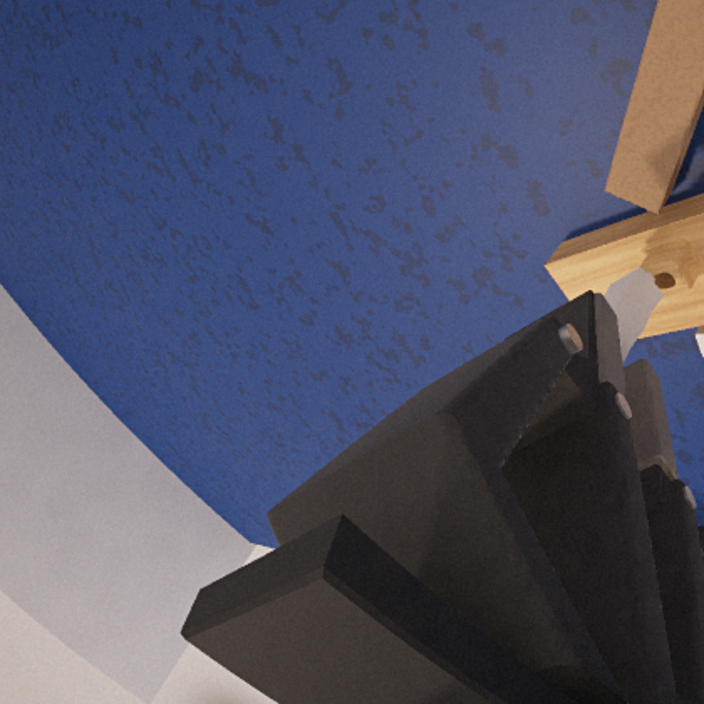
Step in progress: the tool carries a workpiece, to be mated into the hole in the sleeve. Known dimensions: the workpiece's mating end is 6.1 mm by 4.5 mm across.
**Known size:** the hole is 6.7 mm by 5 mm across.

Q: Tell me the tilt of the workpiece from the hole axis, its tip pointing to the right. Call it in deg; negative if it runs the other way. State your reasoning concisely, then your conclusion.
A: Tip at (644, 278)
10 mm back along its center line: (630, 300)
If it were straight, that would be at (630, 301)
The difference has a component of 1.2 px to the left
At about 3.9 px/mm, that's 1.2 / 3.9 = 0.3 mm
Its tail end leans asin(0.3 / 10) = 2° that way, so its tip points to the right
So: 2
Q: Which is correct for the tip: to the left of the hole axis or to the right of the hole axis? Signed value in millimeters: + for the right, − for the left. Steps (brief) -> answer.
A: Tip at (644, 278), hole at (663, 281)
Gap along the axis ≈ 0.6 mm
Pushed straight in, it lands at (644, 277)
Its miss has a component of 18.3 px to the left
Scale that way ≈ 3.75 px/mm
Offset = 18.3 / 3.75 = 4.9 mm
So: -4.9
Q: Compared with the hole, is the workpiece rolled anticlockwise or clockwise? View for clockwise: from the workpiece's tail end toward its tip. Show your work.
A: Across its tip, its midline runs from (638, 272) to (649, 284)
Matched to the hole, that would run from (640, 271) to (648, 284)
So it's rolled about 12° anticlockwise
So: Anticlockwise
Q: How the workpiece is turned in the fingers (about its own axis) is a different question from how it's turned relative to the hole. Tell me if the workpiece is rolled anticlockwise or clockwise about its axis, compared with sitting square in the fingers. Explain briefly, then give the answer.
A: Across its tip, its midline runs from (638, 272) to (649, 284)
Square in the fingers, that would run from (640, 271) to (648, 284)
So it's rolled about 12° anticlockwise
So: Anticlockwise
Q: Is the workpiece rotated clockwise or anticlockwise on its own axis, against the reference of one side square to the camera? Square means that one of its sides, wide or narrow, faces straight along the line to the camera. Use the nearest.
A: Clockwise
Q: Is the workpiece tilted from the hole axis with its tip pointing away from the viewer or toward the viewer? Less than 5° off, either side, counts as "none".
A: none
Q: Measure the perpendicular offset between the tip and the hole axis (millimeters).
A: 5.3
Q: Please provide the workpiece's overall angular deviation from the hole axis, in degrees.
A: 2
